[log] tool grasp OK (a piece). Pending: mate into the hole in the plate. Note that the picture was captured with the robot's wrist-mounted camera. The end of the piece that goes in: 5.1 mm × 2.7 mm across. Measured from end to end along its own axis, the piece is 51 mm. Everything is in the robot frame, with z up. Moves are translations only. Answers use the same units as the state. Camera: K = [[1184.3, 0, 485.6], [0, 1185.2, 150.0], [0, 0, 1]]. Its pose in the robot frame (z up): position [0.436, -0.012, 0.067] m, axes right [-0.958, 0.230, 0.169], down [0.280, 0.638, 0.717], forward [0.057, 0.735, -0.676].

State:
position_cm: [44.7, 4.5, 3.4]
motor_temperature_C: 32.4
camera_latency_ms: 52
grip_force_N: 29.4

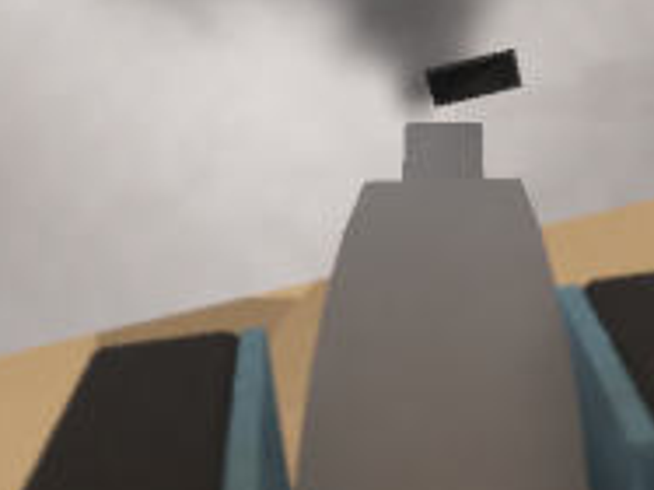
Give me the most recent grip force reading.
29.4 N

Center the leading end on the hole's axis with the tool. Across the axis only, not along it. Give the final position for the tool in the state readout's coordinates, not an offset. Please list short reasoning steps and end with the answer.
Now at [44.7, 4.5, 3.4]
Move by [-0.3, -0.2, 0.0]
x: 44.7 - 0.3 = 44.4
y: 4.5 - 0.2 = 4.3
z: 3.4 + 0.0 = 3.4
Answer: [44.4, 4.3, 3.4]
